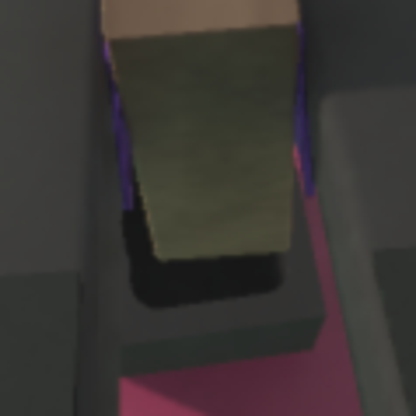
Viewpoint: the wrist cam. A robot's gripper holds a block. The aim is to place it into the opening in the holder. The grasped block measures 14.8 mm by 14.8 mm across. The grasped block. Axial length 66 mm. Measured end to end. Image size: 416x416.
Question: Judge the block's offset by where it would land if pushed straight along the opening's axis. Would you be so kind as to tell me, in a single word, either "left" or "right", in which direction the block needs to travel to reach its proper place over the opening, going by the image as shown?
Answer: left
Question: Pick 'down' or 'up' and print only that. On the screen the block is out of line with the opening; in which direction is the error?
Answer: down
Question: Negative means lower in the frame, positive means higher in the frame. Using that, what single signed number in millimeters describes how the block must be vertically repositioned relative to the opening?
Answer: +3 mm
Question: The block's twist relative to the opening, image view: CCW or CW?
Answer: CW
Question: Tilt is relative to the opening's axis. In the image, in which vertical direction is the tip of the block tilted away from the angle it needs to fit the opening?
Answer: Down
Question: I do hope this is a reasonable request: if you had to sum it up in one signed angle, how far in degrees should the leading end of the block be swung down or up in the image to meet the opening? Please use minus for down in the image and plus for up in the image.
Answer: +3.3°
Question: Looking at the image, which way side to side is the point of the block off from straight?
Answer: Right
